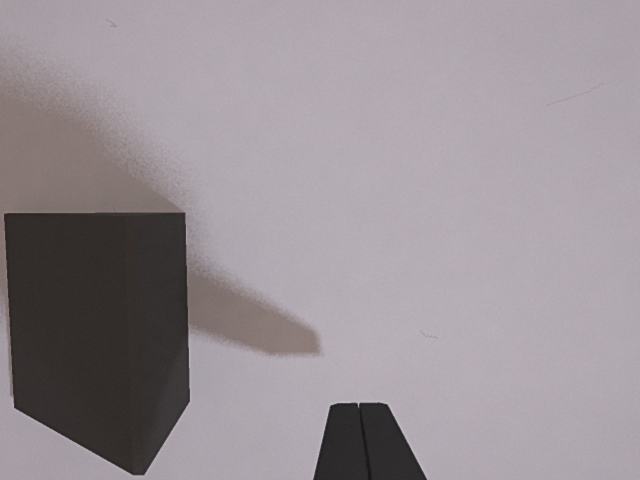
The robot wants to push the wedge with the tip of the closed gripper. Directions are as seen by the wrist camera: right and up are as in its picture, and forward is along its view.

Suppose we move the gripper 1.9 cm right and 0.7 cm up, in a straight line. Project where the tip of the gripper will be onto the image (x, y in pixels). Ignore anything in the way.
[446, 380]

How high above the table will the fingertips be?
1.6 cm

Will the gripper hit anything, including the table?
No
